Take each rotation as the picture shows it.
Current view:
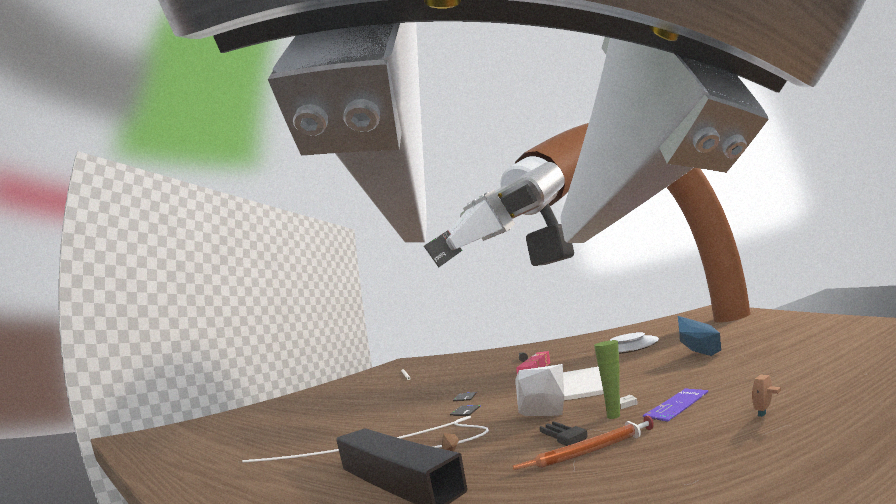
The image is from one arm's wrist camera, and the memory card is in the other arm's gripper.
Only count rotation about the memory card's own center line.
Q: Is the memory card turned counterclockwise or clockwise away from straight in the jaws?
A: counterclockwise
